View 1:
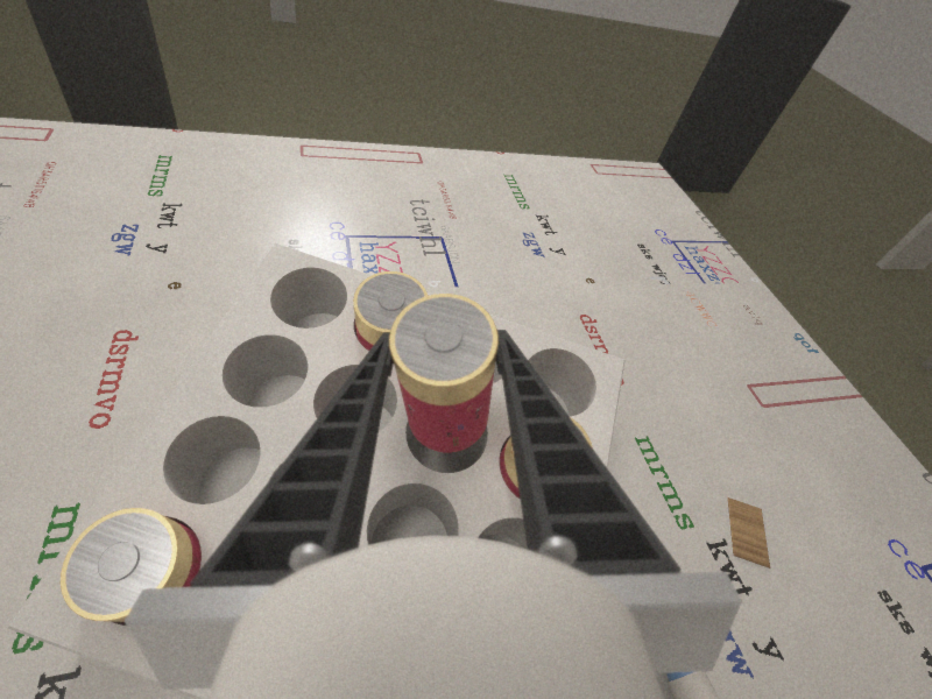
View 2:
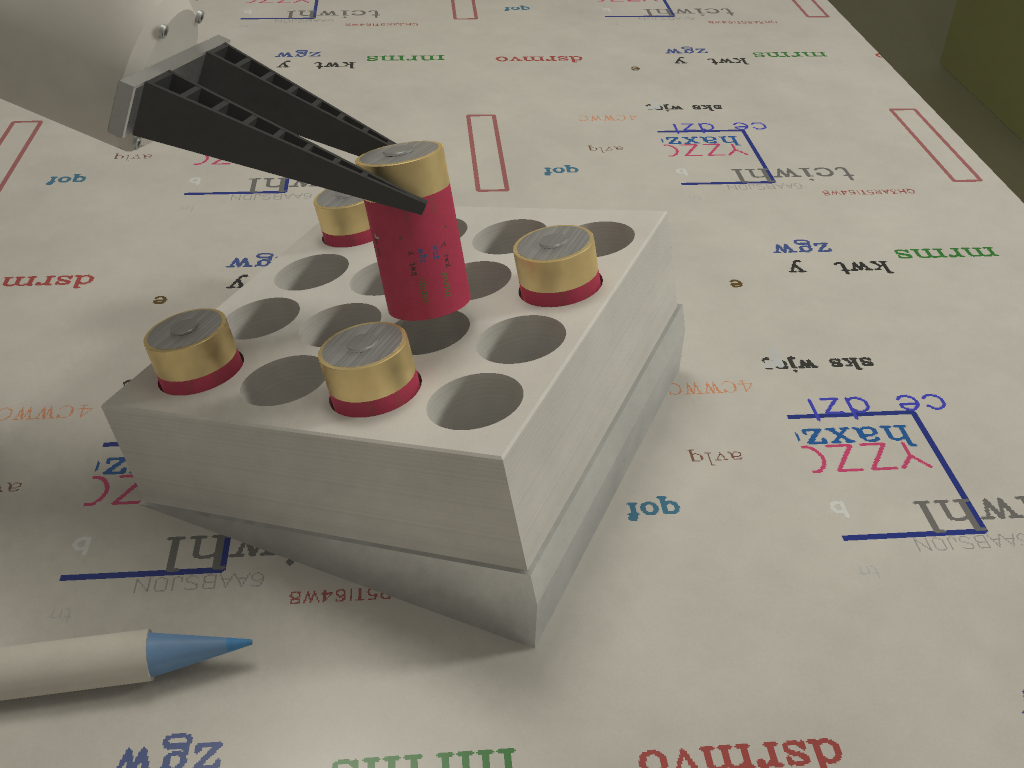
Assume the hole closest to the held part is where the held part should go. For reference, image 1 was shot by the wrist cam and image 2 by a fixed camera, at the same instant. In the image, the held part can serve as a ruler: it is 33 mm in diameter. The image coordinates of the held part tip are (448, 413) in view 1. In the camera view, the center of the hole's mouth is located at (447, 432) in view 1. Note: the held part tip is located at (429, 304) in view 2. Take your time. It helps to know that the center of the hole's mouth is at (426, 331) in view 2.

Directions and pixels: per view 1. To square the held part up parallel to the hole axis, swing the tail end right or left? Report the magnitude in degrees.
7° right

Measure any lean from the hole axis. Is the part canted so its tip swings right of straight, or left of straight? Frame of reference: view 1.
Right

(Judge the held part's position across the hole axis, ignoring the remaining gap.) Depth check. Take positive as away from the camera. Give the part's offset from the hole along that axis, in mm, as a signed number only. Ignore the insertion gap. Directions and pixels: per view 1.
+3.4

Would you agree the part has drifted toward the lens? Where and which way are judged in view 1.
No
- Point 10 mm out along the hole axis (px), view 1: (449, 423)
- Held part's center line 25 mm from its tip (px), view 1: (446, 387)
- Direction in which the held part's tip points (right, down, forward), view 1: [-0.01, 0.50, 0.87]
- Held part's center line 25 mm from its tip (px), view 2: (417, 244)
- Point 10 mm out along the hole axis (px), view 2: (421, 309)
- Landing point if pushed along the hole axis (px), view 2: (435, 329)
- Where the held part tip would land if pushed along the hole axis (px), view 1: (445, 424)
